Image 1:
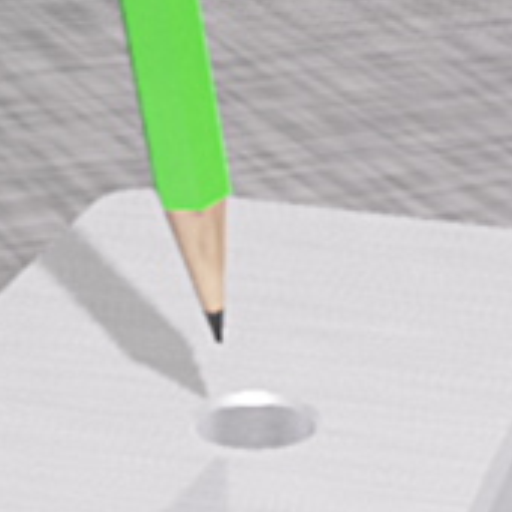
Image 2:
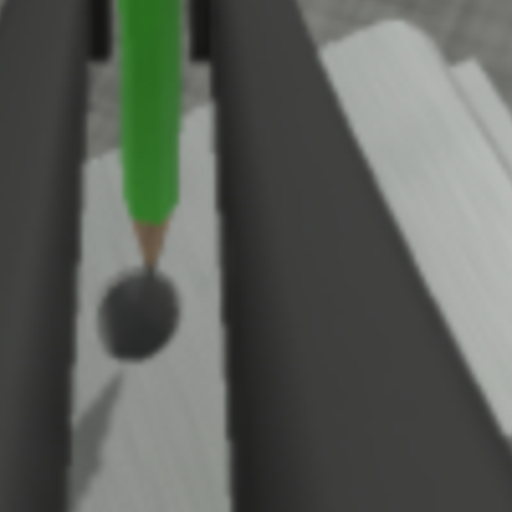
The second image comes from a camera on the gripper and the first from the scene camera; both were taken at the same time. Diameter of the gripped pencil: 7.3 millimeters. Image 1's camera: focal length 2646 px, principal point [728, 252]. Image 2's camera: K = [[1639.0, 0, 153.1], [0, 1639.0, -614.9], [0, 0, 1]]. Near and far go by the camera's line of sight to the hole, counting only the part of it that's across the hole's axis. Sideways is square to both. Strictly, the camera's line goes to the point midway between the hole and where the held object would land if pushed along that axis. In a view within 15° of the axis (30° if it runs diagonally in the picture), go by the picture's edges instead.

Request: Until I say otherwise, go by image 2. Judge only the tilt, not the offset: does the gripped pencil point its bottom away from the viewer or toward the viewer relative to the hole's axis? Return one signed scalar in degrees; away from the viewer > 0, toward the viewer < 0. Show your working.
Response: Bottom at [150, 275]
50 mm back along its center line: [150, 25]
If it were straight, that would be at [44, 33]
The difference has a component of 35.1 px toward the viewer
At about 7.04 px/mm, that's 35.1 / 7.04 = 5.0 mm
Its back end leans asin(5.0 / 50) = 6° that way, so its bottom points away from the viewer
=> 6

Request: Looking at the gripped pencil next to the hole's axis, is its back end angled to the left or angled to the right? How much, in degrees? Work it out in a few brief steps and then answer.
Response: Bottom at [150, 275]
50 mm back along its center line: [150, 25]
If it were straight, that would be at [44, 33]
The difference has a component of 98.6 px to the right
At about 8.93 px/mm, that's 98.6 / 8.93 = 11.0 mm
Its back end leans asin(11.0 / 50) = 13° that way, so its bottom points to the left
=> Right, 13 degrees

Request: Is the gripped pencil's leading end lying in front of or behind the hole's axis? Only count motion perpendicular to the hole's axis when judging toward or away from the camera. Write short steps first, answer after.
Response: Image 2: bottom at [150, 275], hole at [135, 314]
Image 1: bottom at [219, 341], hole at [255, 420]
Let g be the gap along the axis, d the offset away from image 2's camera, and s the offset to the right in image 2
s ≈ 3.9 mm
In image 2 it looks 2.9 mm out along the axis: 0.54 g + 0.84 d - 0.01 s = 2.9
In image 1 it looks 7.5 mm out along the axis: 0.91 g - 0.09 d - 0.41 s = 7.5
Solving: g = 9.7 mm, d = -2.8 mm
=> In front

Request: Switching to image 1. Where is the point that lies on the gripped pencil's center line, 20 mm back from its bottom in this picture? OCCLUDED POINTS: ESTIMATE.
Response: [187, 162]

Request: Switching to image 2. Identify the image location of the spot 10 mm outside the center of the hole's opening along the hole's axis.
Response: [116, 272]

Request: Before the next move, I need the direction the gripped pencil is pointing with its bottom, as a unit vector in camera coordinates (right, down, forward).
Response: [0.00, 0.85, 0.52]

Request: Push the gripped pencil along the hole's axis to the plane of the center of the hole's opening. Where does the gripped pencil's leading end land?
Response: [168, 316]

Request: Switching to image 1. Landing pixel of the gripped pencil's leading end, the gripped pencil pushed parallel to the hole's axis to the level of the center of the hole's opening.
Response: [218, 435]
